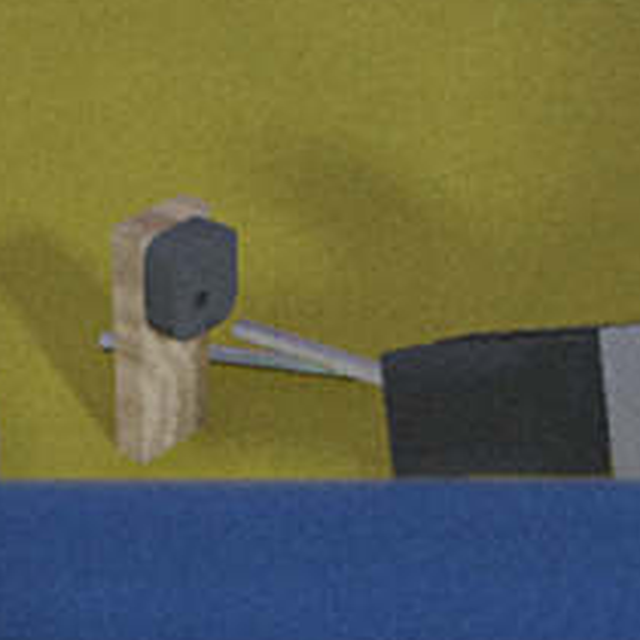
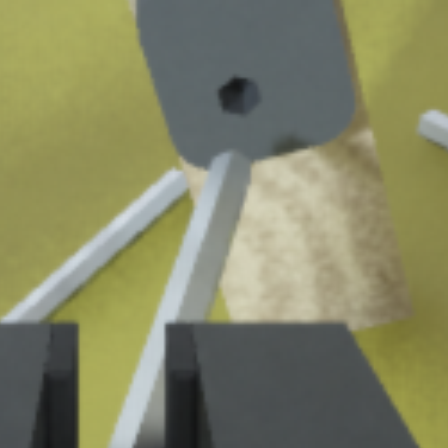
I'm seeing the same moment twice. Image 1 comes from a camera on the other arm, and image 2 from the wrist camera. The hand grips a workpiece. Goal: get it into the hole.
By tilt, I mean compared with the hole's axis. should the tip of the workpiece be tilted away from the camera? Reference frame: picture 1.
no
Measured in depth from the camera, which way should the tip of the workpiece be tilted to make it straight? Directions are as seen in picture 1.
Toward the camera
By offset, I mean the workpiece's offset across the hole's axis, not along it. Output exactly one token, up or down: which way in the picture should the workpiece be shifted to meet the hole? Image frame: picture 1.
up
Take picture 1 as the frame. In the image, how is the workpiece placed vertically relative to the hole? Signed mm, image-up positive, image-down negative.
-2.4 mm
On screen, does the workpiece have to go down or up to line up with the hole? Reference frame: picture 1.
Up
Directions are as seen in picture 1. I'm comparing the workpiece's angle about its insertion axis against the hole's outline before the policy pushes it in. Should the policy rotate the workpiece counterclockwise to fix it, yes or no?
Yes.
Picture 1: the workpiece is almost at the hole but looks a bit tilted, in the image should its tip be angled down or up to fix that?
its tip should be angled up.
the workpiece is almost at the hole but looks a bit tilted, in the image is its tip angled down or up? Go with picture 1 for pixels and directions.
its tip is angled down.
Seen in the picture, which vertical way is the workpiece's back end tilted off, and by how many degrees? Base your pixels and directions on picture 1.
Up, 3°
